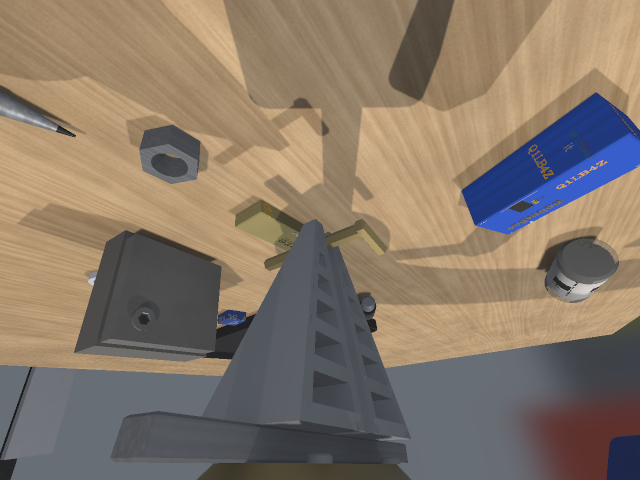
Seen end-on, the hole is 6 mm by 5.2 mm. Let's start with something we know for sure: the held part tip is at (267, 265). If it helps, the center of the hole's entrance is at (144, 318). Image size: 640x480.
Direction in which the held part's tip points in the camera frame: [-0.83, 0.33, 0.44]
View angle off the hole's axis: 31.6 degrees
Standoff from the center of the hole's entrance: 75 mm
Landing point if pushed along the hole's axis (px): (157, 307)
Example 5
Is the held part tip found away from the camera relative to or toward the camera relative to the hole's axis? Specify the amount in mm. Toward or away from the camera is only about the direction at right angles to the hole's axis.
8 mm away
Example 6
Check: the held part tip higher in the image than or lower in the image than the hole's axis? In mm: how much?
3 mm higher
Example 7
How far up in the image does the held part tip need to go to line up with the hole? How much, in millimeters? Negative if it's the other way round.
-3
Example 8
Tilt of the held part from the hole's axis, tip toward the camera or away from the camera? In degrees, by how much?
0.0 degrees
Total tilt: 0.0 degrees
